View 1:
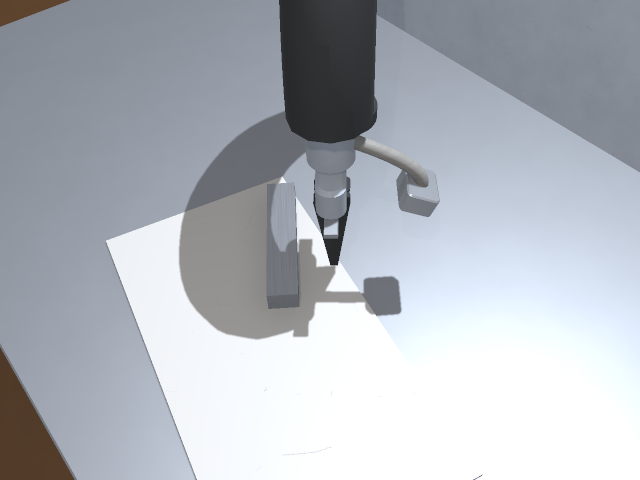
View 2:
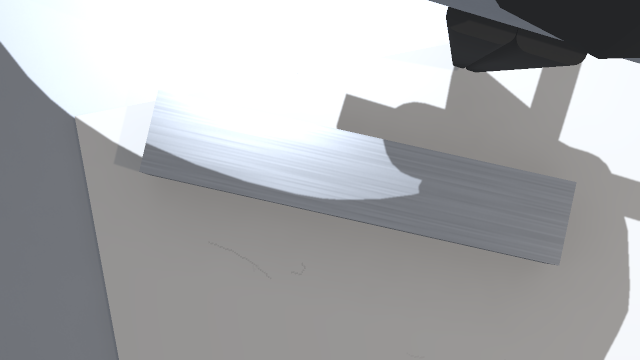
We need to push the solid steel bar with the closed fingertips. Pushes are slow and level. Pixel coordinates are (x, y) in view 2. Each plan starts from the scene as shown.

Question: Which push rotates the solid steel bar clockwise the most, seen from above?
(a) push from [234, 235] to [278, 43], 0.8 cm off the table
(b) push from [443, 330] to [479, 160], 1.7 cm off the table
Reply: (a)

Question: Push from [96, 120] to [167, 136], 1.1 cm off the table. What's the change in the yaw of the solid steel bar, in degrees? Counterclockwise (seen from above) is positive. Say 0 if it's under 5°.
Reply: 0

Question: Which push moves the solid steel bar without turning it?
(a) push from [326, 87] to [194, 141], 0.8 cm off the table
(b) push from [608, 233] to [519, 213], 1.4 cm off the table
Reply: (b)

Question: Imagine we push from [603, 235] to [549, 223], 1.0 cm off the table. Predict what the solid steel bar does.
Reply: It slides along with almost no turn.

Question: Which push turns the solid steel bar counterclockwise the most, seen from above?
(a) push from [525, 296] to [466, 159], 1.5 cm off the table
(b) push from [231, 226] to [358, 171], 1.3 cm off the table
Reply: (a)

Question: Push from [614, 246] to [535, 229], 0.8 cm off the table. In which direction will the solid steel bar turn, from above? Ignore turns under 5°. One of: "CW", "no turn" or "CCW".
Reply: no turn

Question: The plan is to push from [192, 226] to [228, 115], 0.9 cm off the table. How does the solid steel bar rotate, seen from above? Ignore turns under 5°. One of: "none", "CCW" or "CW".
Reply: CW

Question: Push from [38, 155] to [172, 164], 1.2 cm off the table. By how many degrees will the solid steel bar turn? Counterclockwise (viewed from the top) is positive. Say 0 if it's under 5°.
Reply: 0

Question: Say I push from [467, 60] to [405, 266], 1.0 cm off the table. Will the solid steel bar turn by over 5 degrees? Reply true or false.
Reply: true

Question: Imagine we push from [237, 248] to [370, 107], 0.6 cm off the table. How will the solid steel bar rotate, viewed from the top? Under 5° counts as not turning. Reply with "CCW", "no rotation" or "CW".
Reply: CW
